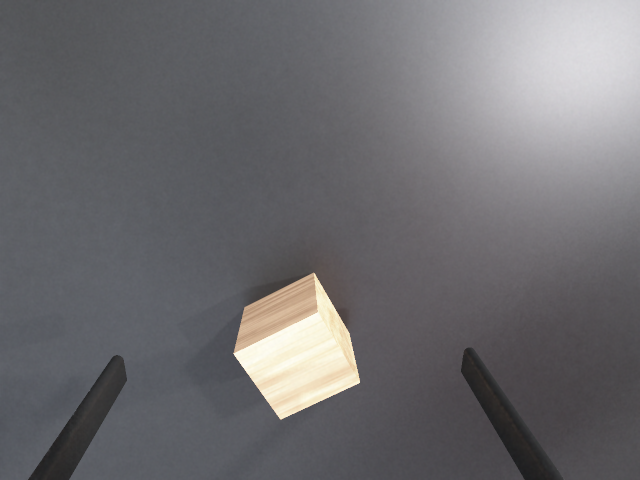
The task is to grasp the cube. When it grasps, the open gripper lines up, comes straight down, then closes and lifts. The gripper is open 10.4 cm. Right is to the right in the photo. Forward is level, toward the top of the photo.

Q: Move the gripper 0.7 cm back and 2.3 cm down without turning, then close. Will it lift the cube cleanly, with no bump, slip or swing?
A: Yes.

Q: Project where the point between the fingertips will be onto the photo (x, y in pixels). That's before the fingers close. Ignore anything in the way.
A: [297, 343]

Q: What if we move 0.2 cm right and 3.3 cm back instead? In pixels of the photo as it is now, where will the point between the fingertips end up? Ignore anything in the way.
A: [304, 444]

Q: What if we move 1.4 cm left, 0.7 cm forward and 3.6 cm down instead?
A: [260, 292]

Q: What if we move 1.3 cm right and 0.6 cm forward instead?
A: [339, 345]
